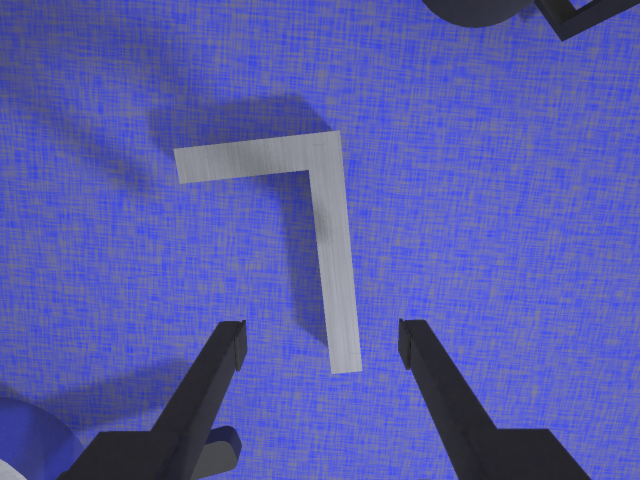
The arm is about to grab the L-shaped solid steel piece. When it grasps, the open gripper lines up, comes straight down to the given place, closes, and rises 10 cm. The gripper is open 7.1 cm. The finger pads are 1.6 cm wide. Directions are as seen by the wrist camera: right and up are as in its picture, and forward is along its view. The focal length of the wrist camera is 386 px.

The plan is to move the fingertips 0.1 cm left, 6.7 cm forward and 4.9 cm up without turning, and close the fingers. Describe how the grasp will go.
It's held firmly, and lifts cleanly.

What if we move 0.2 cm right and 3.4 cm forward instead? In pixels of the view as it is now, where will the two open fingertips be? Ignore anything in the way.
(261, 320) and (389, 319)

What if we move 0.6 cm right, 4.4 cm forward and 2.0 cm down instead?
(270, 350) and (392, 349)

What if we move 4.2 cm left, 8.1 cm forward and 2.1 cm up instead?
(207, 274) and (311, 273)

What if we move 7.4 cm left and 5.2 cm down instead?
(89, 446) and (240, 445)

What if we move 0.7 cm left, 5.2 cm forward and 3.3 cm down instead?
(251, 369) and (369, 368)

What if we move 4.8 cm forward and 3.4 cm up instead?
(262, 258) and (381, 257)

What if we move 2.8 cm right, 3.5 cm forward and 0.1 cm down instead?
(308, 321) and (435, 320)

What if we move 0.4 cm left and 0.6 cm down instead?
(239, 348) and (390, 347)
